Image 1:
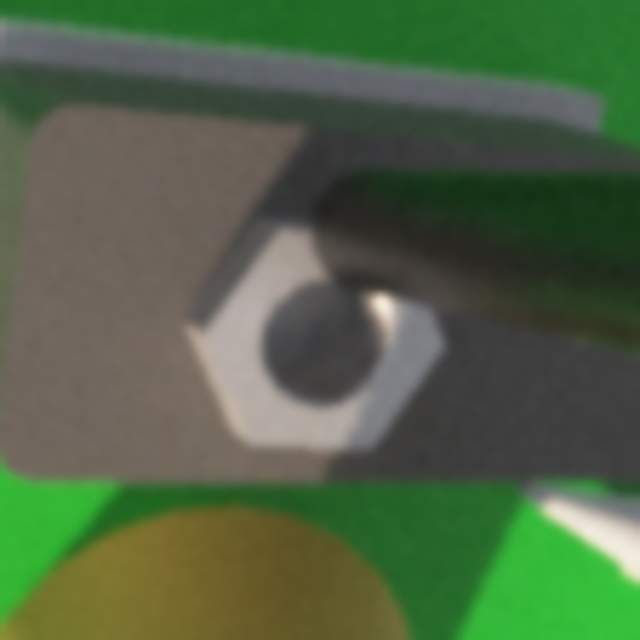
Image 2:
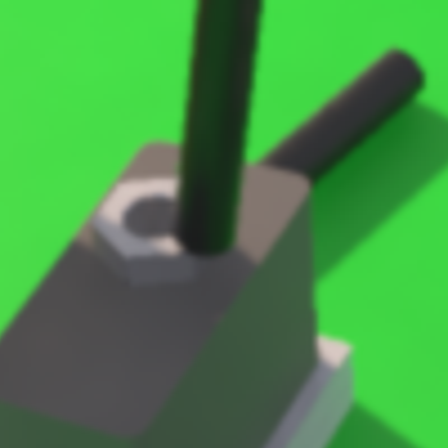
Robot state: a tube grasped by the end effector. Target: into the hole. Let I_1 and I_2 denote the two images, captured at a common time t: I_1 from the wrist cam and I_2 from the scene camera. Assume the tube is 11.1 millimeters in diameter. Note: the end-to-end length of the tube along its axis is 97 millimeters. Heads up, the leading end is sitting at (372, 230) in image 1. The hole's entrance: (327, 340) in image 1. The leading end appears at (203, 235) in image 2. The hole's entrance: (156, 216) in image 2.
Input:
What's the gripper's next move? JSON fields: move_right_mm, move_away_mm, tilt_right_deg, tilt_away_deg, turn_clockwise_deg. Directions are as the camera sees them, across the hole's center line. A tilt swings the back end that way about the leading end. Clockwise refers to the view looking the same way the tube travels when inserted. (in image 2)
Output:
{"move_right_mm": -7.8, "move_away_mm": 7.0, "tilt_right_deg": -8, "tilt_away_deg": 2, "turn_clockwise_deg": 0}
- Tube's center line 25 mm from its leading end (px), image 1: (474, 242)
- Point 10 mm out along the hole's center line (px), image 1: (365, 368)
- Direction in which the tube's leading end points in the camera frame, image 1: [-0.45, 0.00, 0.89]
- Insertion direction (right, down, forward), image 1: [-0.48, -0.14, 0.87]
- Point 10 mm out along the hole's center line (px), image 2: (151, 170)
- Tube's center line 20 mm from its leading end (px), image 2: (214, 144)
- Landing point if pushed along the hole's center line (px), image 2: (204, 239)
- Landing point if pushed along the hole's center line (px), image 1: (368, 228)
